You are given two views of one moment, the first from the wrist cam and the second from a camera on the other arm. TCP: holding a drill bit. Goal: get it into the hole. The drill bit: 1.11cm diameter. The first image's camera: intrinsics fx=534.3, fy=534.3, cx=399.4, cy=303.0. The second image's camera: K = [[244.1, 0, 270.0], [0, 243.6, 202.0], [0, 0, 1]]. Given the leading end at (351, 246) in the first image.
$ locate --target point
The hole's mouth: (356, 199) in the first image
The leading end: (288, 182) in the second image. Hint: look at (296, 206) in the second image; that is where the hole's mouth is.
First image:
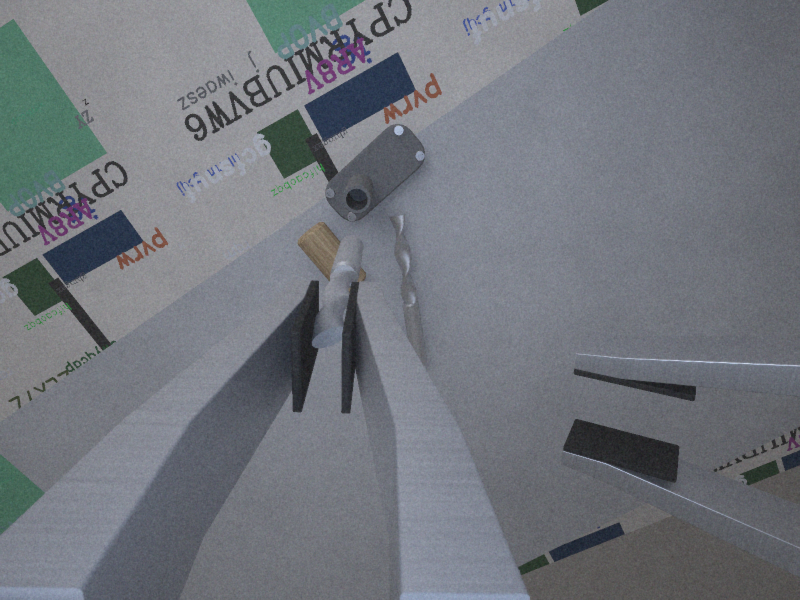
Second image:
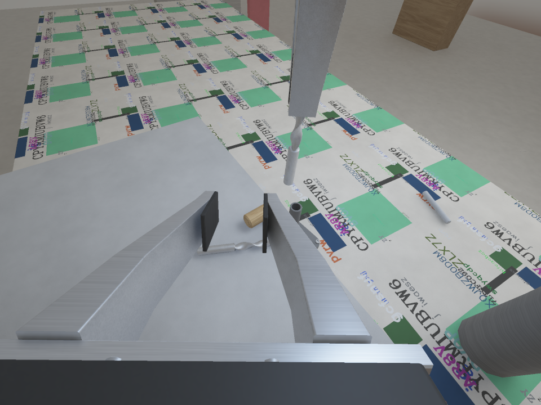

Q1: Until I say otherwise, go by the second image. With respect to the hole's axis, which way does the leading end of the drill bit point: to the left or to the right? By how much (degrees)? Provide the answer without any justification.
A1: 1° left

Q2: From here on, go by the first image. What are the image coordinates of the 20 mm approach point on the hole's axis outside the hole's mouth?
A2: (354, 206)

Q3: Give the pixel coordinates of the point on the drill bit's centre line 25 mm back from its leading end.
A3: (348, 259)

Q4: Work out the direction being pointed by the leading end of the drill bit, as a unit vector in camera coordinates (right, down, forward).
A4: [-0.03, -0.34, 0.94]

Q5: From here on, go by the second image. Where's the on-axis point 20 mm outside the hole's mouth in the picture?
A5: (298, 196)

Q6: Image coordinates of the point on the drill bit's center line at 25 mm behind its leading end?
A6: (291, 166)

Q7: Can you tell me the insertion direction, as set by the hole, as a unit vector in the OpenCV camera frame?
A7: [-0.04, 0.63, 0.77]

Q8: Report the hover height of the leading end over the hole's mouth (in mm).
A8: 43.2

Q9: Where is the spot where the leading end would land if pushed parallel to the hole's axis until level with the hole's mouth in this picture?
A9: (284, 206)

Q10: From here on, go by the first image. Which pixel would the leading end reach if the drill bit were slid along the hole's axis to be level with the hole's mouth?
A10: (356, 225)

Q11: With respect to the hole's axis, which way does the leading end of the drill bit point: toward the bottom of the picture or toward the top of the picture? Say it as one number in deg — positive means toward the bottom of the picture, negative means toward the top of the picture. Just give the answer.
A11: +1

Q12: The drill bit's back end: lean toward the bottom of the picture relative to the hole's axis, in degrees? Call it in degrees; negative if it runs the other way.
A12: -1
